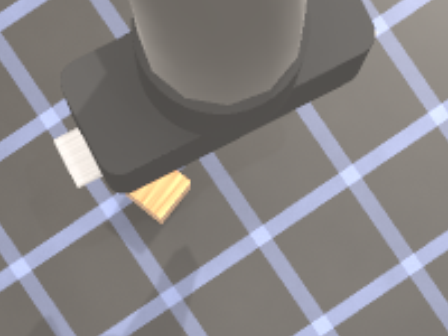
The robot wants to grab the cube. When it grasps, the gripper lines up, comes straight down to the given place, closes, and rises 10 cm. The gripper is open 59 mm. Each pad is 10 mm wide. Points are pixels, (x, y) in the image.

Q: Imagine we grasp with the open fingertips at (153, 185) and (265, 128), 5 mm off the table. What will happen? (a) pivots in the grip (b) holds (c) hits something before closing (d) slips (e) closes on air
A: c
